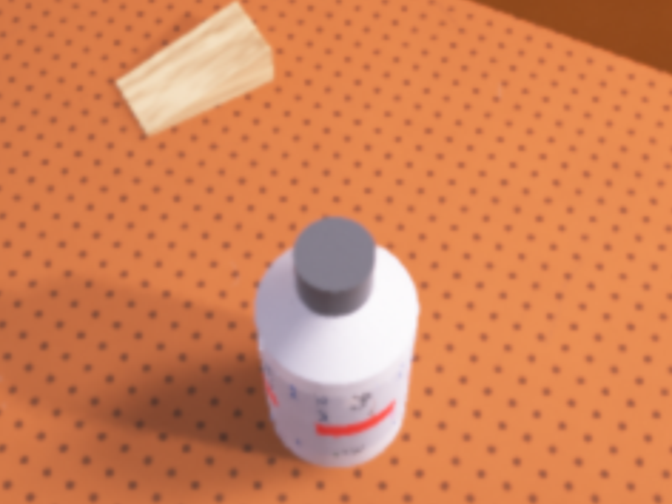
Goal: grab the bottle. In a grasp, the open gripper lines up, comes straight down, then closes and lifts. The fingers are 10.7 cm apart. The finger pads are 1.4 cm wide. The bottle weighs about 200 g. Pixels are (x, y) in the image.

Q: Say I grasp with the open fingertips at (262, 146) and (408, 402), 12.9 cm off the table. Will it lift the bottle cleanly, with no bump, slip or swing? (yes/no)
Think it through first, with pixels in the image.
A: Way in: clear.
The fingers overlap it by 0.4 cm from their tips.
Width at the pads: 2.7 cm
Once gripped, the pads press on it head-on.
Weight: about 200 g
Center of mass: (336, 349), 0.3 cm horizontally from the middle of where it's gripped
The pads can hold that.
Answer: yes
